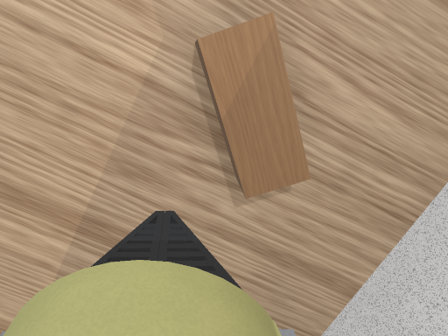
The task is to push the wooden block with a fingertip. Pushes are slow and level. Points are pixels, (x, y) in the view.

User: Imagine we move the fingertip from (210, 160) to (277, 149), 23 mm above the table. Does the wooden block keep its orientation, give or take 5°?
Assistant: No.

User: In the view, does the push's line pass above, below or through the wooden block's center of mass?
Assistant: Below it

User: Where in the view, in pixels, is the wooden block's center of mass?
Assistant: (251, 109)
